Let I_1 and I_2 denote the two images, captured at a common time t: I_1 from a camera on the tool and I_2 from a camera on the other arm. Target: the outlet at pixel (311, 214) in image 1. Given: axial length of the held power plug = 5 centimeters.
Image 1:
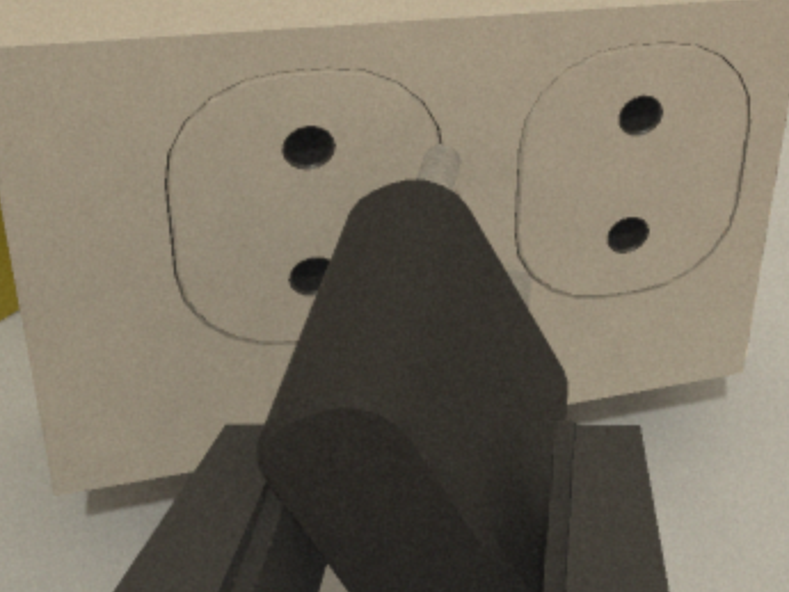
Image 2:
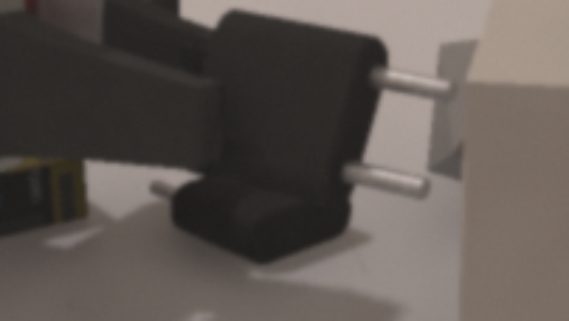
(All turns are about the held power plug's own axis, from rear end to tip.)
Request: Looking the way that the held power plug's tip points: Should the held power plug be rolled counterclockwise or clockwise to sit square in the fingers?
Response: clockwise
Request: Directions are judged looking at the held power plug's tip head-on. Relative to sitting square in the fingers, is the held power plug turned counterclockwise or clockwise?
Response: clockwise
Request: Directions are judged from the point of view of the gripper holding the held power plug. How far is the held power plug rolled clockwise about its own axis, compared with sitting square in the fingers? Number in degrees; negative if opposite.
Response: -25
